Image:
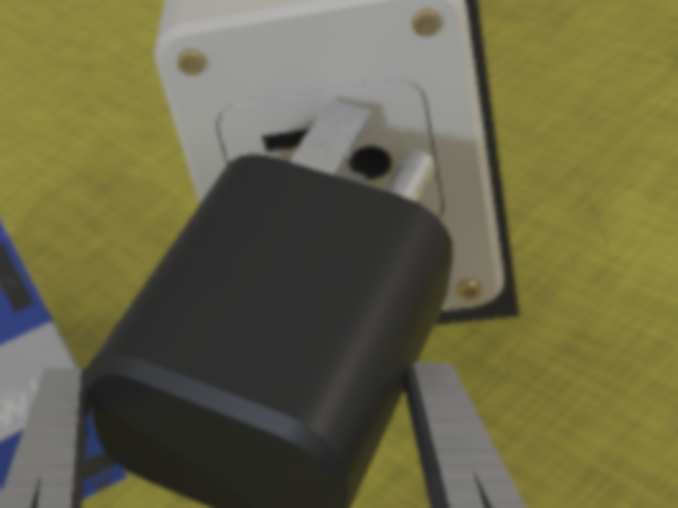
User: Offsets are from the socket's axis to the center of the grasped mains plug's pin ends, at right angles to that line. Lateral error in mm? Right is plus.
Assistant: 7.4 mm
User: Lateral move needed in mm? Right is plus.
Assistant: -7.4 mm
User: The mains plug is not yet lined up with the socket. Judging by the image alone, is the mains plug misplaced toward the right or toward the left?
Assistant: Toward the right
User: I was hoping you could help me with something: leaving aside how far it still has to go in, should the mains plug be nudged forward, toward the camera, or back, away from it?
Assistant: back
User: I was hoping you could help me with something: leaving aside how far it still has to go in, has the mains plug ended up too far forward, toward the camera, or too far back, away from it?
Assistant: forward
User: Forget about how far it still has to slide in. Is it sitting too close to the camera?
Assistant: Yes
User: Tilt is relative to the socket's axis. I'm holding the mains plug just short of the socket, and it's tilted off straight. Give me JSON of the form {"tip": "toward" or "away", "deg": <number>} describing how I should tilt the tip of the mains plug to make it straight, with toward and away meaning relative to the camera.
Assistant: {"tip": "away", "deg": 3}
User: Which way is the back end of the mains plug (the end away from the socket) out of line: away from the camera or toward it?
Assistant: Away from the camera
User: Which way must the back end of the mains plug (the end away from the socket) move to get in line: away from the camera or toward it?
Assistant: Toward it
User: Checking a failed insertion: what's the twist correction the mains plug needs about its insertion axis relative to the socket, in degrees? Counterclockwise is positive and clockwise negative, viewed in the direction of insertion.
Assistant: 14°
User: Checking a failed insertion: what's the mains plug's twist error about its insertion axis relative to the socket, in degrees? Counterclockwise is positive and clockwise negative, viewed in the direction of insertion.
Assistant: -14°
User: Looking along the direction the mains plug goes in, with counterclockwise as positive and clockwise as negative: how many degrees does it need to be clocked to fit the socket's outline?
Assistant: 14°
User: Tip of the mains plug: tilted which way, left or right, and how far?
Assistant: 22° to the right
